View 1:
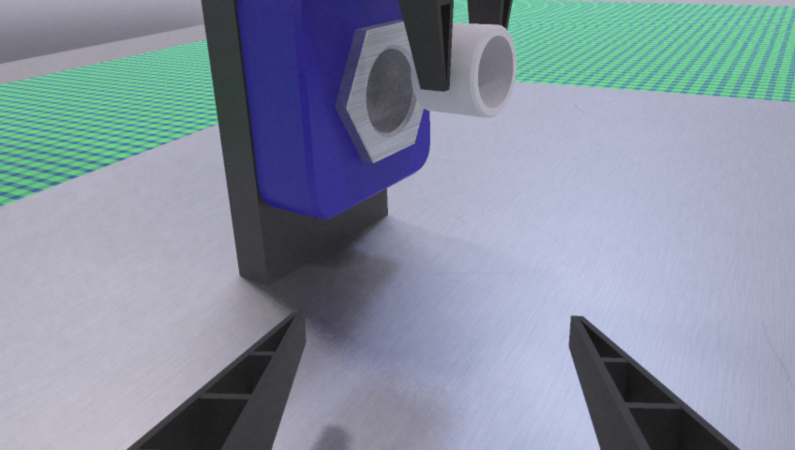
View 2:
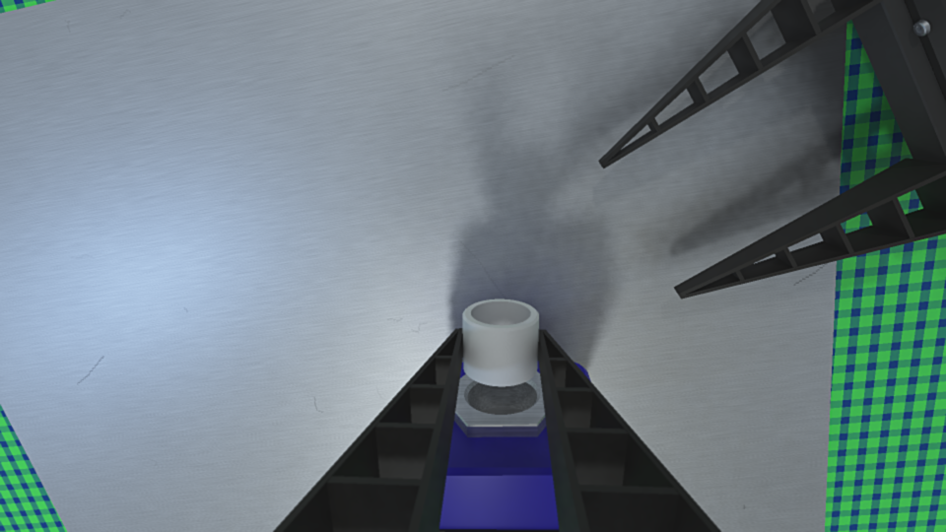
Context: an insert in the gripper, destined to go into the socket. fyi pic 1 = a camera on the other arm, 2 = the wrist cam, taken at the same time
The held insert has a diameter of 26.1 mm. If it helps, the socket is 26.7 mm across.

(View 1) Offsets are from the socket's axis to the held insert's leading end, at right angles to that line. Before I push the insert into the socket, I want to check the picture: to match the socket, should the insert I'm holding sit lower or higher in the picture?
lower
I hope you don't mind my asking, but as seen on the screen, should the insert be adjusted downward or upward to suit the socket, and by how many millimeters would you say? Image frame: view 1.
Downward, 9 mm
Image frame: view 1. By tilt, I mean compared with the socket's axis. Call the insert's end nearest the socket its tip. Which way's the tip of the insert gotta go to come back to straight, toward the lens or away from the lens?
Toward
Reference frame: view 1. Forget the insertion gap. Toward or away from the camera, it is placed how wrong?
Too much toward the camera
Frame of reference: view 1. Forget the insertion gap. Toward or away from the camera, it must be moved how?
Away from the camera
